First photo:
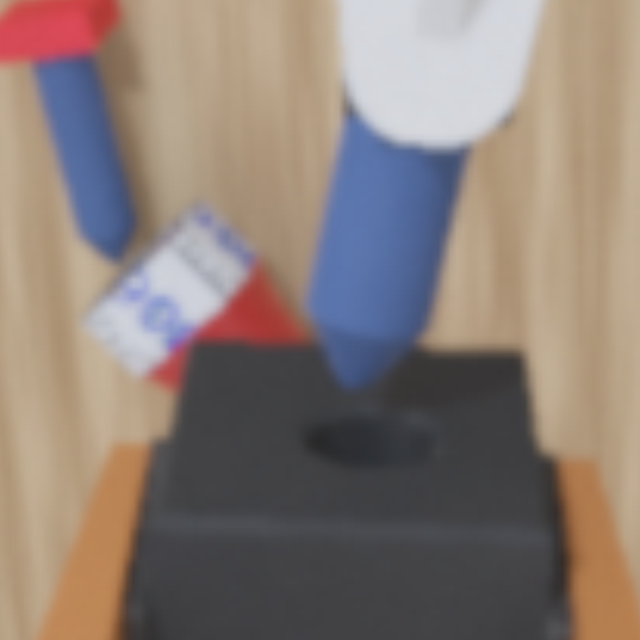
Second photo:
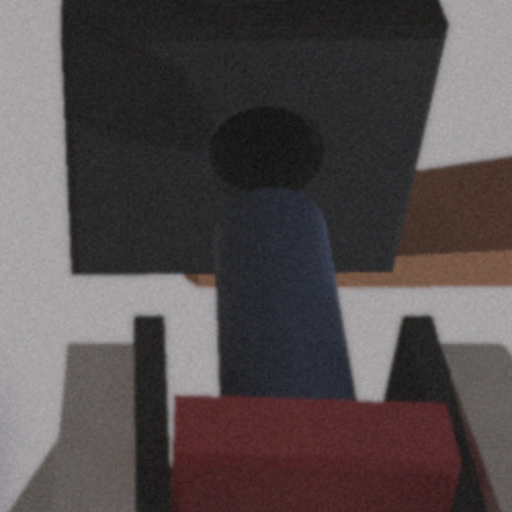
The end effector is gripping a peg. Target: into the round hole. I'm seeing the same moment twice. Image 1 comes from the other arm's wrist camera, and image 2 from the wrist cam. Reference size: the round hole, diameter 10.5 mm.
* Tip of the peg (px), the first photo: (353, 383)
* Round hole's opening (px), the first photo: (372, 435)
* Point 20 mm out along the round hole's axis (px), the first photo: (381, 208)
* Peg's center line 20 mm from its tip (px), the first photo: (403, 150)
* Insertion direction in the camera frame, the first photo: [-0.02, 0.90, 0.43]
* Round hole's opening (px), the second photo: (262, 155)
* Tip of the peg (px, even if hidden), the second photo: (266, 200)
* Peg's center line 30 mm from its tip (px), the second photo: (288, 409)
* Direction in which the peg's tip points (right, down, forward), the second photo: [0.05, -0.58, 0.81]
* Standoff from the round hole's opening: 0.5 cm
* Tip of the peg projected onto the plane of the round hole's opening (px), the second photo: (261, 169)
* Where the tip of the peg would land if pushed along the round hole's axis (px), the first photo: (351, 434)

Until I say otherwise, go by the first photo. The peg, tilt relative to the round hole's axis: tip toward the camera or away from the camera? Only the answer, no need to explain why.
Toward

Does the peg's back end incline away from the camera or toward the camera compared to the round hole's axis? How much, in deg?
Away, 4 degrees

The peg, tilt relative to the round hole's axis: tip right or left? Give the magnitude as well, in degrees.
Left, 9 degrees

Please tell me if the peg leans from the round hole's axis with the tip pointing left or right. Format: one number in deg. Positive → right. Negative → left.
-9

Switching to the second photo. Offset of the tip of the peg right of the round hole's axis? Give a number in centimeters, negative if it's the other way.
0.0
